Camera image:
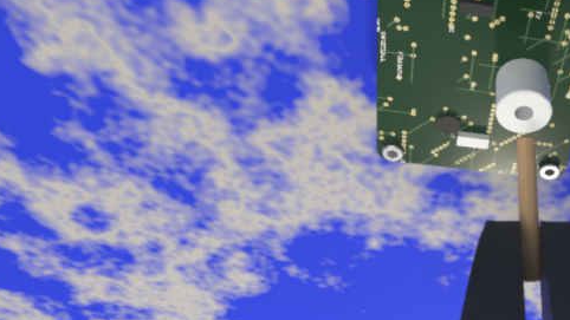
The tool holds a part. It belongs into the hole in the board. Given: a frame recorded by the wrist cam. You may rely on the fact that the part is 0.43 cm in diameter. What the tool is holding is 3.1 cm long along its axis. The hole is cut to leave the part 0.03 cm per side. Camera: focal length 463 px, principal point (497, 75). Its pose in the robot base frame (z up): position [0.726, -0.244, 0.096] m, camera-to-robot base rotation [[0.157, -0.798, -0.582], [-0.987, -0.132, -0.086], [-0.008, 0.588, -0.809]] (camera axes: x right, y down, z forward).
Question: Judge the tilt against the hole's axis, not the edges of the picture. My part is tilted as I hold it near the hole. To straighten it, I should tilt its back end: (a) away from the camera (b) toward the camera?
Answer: b
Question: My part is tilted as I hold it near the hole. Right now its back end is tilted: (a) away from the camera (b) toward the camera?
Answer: a
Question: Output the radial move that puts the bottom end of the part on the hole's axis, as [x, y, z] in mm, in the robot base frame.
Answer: [-0.7, -0.1, 0.0]
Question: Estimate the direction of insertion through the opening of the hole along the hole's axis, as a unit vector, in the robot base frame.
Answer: [0.00, 0.00, -1.00]
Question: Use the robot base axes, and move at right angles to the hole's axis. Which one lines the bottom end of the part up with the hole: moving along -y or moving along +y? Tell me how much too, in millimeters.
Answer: -y, 0.1 mm
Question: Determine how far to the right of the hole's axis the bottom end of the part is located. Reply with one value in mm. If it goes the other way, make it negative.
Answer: 0.1
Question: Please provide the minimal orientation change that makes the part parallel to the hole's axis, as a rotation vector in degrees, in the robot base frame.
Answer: [-4, 23, 0]
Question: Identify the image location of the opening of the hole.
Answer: (523, 113)
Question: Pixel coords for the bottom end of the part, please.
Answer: (525, 138)
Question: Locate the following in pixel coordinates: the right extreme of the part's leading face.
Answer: (532, 138)
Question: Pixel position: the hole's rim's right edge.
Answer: (533, 112)
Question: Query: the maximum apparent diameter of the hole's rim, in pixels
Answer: 19 px
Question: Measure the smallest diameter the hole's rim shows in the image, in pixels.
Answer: 15 px
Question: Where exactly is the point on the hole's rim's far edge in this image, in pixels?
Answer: (524, 120)
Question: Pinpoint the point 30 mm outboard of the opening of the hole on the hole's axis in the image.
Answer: (529, 209)
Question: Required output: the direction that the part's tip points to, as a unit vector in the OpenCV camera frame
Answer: [-0.01, -0.86, 0.52]
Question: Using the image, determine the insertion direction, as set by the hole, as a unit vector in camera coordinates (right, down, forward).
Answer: [0.01, -0.59, 0.81]
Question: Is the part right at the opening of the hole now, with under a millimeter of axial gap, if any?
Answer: no
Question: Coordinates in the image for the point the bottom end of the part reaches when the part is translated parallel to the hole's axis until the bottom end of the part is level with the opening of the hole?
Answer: (524, 111)
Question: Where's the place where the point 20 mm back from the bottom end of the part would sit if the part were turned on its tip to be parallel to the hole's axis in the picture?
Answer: (529, 207)
